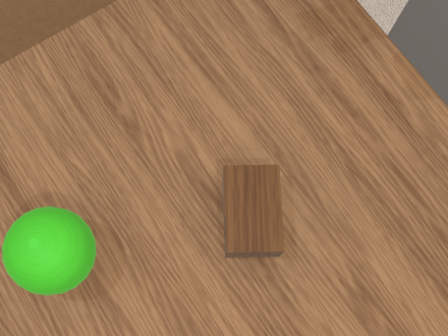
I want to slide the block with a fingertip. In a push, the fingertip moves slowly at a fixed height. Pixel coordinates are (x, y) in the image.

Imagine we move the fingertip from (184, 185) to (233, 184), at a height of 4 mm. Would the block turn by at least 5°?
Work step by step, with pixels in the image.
In the image, it goes mostly right.
The center of mass is at (251, 211).
The push's line passes above the center of mass.
Pushing right, above the center of mass, turns it clockwise.
Answer: Yes
